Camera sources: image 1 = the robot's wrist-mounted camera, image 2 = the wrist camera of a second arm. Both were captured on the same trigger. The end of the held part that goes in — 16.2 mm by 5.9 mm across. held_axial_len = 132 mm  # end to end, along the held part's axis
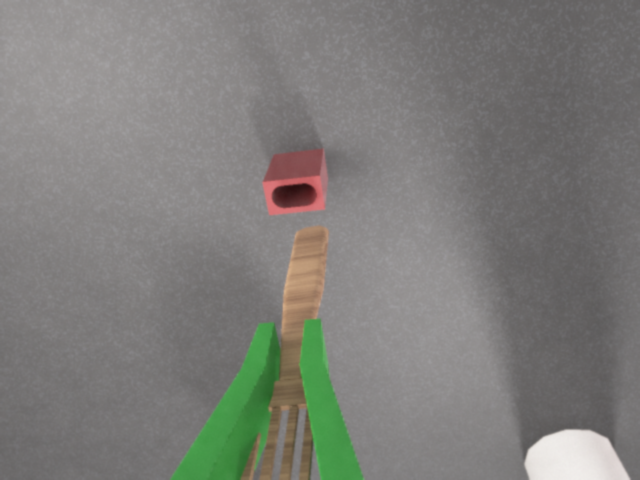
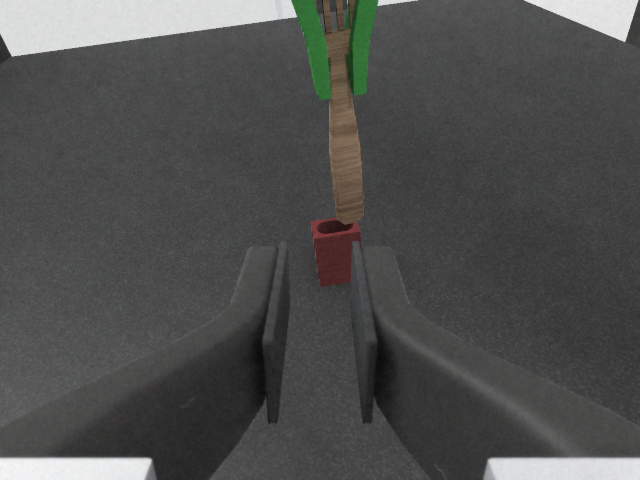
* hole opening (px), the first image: (294, 195)
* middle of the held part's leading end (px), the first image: (312, 229)
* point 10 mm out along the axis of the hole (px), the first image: (291, 204)
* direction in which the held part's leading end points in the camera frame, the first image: [0.06, -0.53, 0.84]
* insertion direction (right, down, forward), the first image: [0.05, -0.49, 0.87]
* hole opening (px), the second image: (334, 226)
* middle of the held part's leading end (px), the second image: (350, 221)
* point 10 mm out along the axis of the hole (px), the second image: (333, 213)
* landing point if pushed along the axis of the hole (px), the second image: (351, 237)
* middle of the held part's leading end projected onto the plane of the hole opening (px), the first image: (314, 218)
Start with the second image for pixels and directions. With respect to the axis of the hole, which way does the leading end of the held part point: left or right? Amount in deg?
right, 1 degree
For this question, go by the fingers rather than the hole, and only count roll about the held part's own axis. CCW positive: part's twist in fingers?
+5°
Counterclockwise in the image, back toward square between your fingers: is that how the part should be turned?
No
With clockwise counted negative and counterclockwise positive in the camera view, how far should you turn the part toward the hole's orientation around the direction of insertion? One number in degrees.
-4°
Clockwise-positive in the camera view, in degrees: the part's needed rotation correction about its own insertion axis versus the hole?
4°
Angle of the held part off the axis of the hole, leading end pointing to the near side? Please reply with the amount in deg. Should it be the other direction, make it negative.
-3
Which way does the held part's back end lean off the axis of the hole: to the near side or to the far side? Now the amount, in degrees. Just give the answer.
near side, 3 degrees
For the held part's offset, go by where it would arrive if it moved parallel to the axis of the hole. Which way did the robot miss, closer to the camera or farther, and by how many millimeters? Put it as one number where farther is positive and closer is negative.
-12.3 mm
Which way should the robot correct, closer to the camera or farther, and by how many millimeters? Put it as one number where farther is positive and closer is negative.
+12.3 mm
